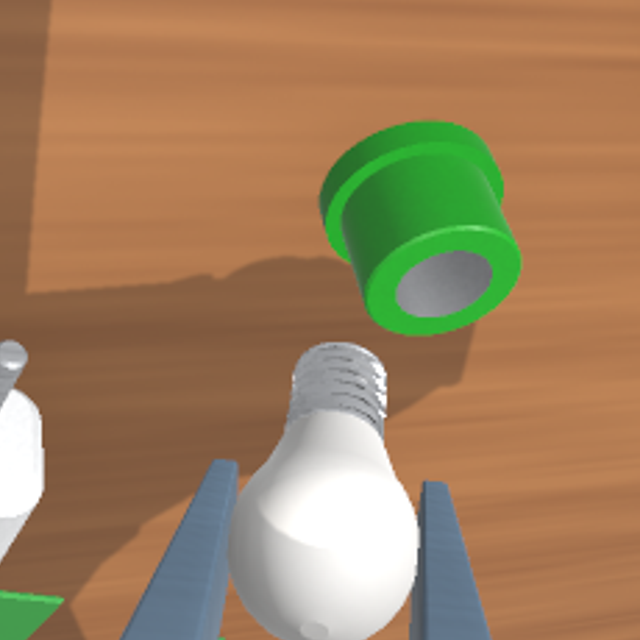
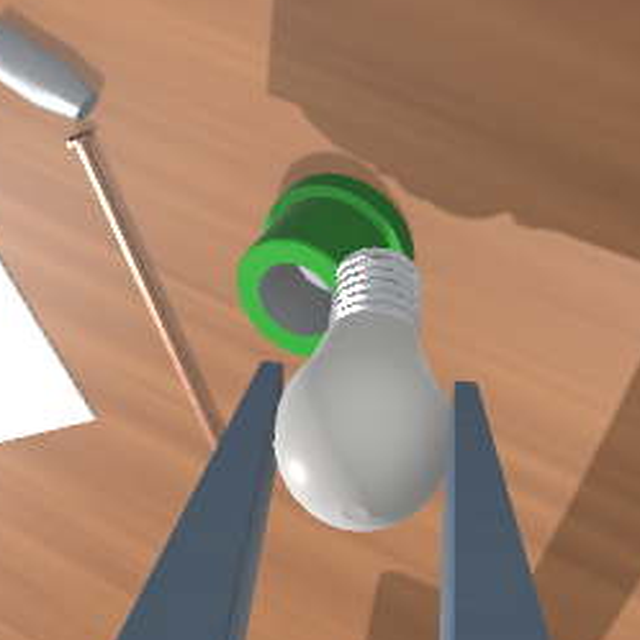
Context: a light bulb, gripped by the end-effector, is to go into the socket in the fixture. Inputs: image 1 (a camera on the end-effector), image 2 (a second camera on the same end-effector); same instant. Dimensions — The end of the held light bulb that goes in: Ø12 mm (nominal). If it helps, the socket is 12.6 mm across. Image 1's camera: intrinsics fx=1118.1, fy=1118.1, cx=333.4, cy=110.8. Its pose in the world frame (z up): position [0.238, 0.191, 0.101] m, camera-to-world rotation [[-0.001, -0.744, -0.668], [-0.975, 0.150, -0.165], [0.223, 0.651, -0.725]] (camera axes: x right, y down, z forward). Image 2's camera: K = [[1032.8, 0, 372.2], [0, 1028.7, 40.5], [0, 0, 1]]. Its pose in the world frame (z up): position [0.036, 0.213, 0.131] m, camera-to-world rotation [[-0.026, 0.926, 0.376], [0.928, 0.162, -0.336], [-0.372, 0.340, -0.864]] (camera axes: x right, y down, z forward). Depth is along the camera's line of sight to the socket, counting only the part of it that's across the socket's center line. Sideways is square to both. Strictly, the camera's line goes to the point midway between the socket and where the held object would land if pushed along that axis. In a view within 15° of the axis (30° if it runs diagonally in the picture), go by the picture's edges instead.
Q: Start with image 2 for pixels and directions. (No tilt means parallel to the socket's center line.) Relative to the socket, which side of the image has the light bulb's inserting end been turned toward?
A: Left
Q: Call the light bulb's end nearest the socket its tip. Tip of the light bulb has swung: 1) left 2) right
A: 1
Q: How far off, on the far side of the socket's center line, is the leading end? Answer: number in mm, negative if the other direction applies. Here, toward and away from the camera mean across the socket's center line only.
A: -15.5
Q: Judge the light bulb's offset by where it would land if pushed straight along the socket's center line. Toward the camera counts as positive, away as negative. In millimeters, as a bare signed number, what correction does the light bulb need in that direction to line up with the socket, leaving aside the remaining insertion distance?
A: -15.5
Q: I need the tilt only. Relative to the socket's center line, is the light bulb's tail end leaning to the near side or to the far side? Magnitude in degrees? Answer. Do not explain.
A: far side, 1°
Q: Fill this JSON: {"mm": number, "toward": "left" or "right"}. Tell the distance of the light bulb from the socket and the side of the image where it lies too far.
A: {"mm": 7.4, "toward": "right"}
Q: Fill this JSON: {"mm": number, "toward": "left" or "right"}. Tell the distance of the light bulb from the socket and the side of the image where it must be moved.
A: {"mm": 7.4, "toward": "left"}
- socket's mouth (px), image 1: (444, 285)
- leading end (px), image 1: (340, 373)
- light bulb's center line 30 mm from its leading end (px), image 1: (319, 583)
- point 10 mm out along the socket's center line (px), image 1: (469, 349)
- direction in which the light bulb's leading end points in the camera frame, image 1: [0.08, -0.53, 0.85]
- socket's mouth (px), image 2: (296, 300)
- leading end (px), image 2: (379, 277)
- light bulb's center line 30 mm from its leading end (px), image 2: (359, 469)
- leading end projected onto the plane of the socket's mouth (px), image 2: (387, 265)
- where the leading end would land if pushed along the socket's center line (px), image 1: (335, 354)
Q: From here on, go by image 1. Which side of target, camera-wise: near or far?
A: Far.
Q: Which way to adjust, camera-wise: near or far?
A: Near.
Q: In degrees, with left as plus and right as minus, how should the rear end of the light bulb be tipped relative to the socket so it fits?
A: -14°
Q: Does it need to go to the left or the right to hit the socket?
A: right
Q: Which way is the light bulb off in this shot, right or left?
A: It's off to the left.
